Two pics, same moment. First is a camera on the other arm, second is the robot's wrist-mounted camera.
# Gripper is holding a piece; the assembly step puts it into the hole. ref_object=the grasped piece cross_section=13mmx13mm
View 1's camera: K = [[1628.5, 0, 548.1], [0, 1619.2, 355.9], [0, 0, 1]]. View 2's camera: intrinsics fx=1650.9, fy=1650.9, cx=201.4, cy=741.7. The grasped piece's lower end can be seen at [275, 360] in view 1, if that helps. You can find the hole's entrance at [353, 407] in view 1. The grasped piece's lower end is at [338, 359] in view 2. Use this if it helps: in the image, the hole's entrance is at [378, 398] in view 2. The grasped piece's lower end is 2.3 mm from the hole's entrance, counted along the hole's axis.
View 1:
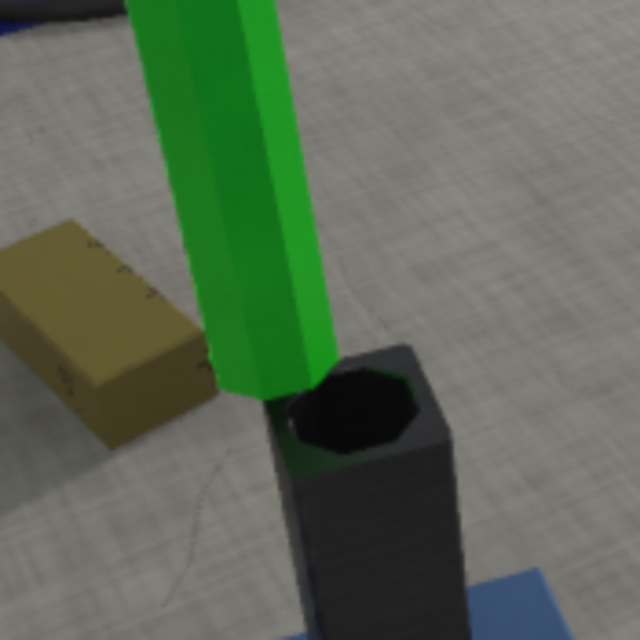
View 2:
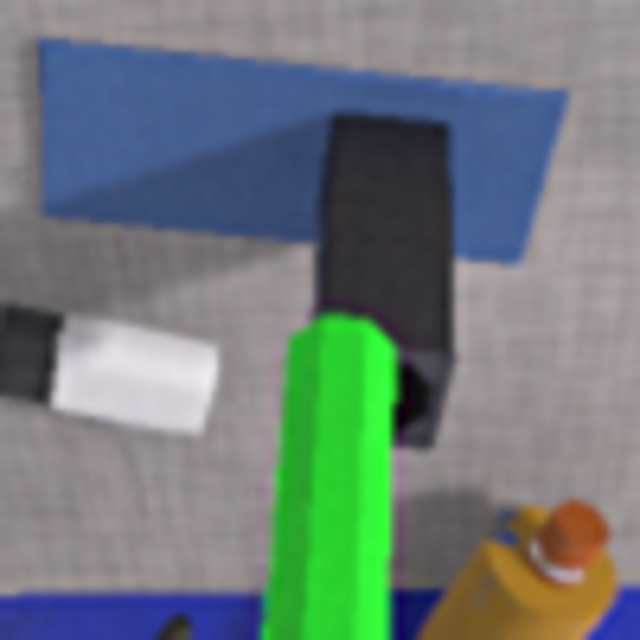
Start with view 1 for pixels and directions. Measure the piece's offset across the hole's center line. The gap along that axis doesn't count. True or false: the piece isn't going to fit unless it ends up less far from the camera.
True
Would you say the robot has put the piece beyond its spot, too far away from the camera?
Yes
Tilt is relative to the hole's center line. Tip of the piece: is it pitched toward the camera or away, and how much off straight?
Toward, 3°
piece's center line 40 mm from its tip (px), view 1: [204, 20]
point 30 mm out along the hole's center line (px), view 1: [318, 170]
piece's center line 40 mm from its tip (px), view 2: [326, 595]
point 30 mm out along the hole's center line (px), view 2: [375, 576]
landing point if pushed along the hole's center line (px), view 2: [338, 347]
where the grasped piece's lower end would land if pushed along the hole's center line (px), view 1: [278, 376]
